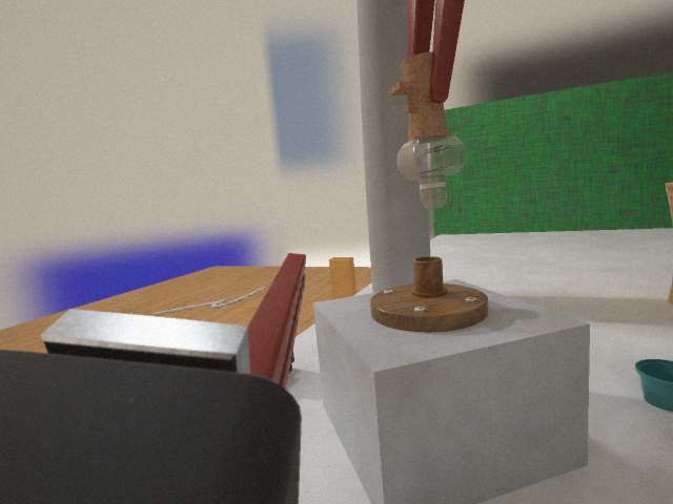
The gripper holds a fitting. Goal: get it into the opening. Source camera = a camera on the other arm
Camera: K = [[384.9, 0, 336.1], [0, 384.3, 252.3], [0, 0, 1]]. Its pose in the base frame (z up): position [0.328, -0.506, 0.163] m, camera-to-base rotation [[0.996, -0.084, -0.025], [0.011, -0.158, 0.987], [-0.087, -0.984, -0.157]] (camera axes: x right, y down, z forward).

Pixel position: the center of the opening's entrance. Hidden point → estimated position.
[427, 259]

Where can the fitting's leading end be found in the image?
[434, 208]

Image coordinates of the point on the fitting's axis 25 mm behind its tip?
[430, 164]

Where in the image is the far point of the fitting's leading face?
[434, 208]

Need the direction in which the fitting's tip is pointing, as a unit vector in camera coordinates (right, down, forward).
[0.12, 0.99, 0.11]

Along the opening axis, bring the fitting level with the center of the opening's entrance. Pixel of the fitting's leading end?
[437, 260]

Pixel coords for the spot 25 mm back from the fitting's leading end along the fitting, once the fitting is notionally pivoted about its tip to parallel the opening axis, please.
[432, 163]

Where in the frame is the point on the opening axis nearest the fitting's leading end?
[424, 208]

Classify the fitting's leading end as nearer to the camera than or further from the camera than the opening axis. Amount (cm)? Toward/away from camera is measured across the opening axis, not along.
Unclear from this view: probably between 1.4 cm nearer and 0.0 cm. A closer look or another angle would help.

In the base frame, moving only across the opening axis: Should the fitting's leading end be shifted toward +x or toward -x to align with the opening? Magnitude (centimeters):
0.4 cm -x

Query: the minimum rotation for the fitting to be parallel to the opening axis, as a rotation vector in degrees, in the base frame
[2, 2, 0]

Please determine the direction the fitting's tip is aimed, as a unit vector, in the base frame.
[0.03, -0.04, -1.00]

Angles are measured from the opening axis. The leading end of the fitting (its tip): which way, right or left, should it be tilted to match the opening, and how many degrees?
Left, 2°

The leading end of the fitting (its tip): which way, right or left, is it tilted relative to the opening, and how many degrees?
Right, 2°

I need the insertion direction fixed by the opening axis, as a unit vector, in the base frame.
[0.00, 0.00, -1.00]

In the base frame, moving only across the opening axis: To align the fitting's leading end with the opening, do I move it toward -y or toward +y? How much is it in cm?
Can't tell exactly from this view: probably between 0.3 cm +y and 1.3 cm +y. I'd look again from closer, or from another side.
